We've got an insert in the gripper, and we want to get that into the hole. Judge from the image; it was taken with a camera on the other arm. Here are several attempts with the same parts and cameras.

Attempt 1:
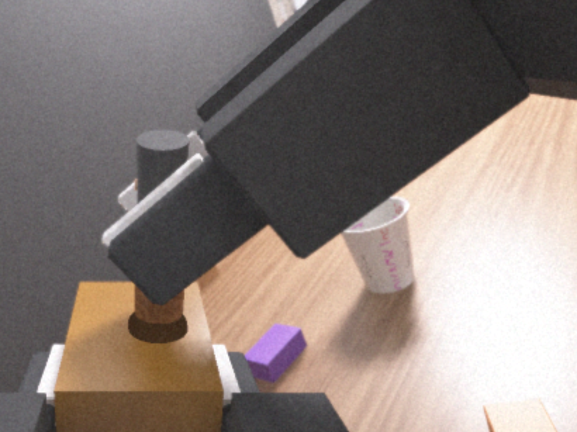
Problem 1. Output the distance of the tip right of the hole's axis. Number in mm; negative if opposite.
0
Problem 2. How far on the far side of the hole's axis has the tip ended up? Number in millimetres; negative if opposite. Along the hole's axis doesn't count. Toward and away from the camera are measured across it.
5
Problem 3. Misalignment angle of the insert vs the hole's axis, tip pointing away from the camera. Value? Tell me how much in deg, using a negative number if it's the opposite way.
0
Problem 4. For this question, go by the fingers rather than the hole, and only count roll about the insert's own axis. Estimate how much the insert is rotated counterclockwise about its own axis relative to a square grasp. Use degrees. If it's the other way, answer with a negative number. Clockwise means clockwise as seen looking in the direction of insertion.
1

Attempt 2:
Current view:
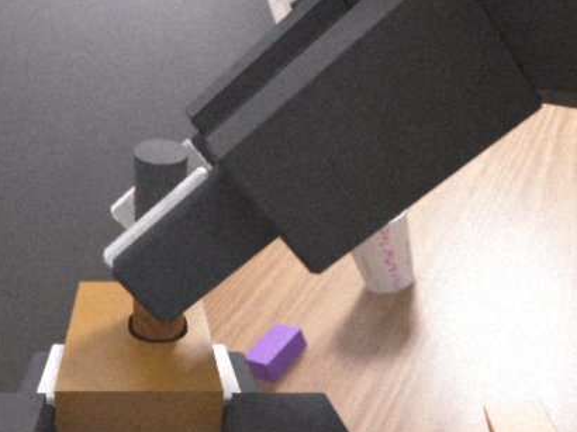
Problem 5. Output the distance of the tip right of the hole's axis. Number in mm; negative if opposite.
0
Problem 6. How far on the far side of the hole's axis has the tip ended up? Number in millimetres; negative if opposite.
0
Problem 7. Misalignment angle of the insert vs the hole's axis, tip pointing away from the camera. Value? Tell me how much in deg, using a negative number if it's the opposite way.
0
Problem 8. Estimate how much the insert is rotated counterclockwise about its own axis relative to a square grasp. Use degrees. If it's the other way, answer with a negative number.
0

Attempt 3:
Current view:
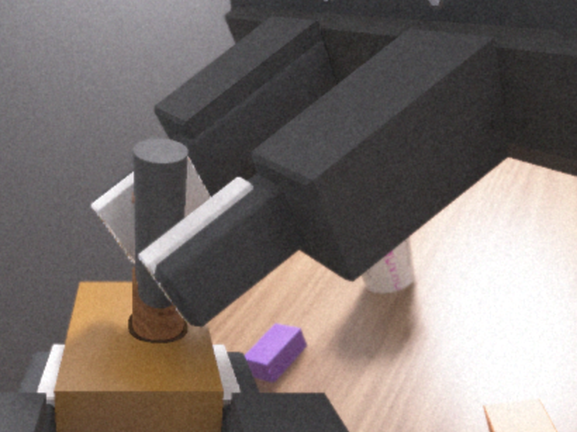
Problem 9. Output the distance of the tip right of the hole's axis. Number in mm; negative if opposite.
0
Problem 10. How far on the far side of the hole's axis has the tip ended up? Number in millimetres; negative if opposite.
-1
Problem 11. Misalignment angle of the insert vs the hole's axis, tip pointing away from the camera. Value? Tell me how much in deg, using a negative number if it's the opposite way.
0
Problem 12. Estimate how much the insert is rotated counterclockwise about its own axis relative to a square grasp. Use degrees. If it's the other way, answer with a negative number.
-23

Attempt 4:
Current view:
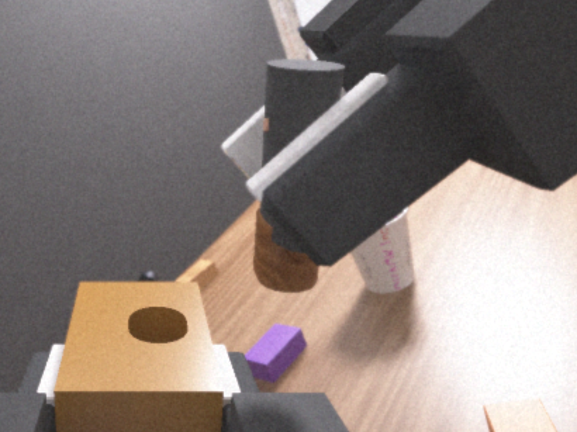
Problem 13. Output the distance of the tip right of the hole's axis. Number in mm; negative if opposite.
30
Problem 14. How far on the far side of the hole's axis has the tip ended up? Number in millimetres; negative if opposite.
-8
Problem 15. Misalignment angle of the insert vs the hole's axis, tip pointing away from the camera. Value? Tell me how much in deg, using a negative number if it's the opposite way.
2
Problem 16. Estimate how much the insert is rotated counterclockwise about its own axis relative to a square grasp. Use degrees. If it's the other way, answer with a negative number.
0

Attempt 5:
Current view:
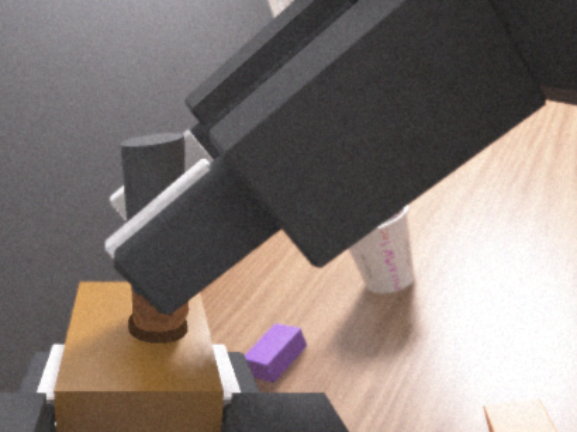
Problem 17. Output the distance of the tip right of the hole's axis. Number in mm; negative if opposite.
1
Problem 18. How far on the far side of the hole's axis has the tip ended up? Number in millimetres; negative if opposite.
-2
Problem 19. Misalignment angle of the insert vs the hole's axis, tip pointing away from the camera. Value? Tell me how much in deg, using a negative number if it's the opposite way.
-4
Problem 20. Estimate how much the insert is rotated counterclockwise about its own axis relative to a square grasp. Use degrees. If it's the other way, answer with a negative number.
-20

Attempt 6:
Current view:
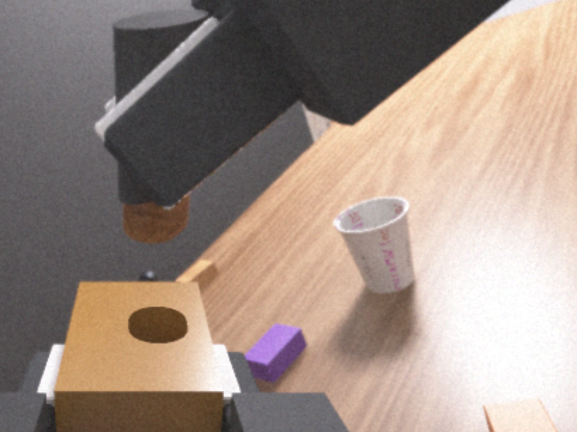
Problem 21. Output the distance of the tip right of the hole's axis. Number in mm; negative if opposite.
-1
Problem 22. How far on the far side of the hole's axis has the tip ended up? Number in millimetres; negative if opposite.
-4
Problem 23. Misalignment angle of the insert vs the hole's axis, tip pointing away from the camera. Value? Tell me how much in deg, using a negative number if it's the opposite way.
10
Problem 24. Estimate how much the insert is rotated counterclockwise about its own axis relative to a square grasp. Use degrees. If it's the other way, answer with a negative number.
-32

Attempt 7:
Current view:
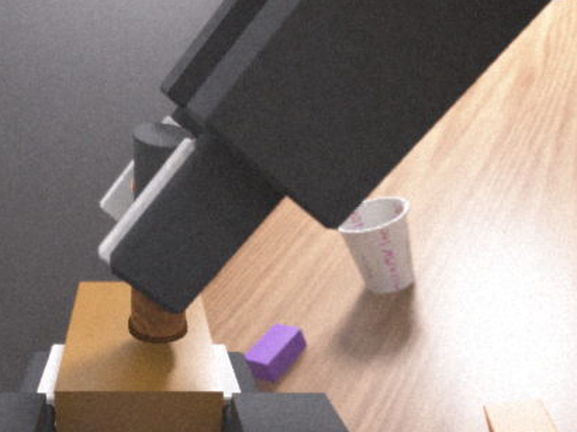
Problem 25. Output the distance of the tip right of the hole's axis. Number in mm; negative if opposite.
0
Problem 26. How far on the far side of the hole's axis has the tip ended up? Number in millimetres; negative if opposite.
-7
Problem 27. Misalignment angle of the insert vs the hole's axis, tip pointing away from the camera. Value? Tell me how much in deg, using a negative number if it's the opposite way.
1
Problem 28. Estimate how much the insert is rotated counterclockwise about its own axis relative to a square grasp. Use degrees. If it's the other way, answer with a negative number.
0

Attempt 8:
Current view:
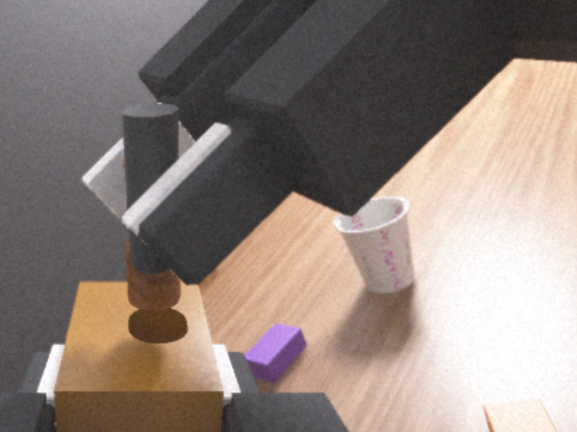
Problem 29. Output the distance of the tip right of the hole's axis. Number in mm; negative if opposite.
-1
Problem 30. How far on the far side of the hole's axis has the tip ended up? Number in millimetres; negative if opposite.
-3
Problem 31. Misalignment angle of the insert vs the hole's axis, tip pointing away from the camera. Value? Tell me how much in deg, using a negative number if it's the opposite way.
-1
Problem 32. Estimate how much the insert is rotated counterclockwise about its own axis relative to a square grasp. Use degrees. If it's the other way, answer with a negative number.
-25
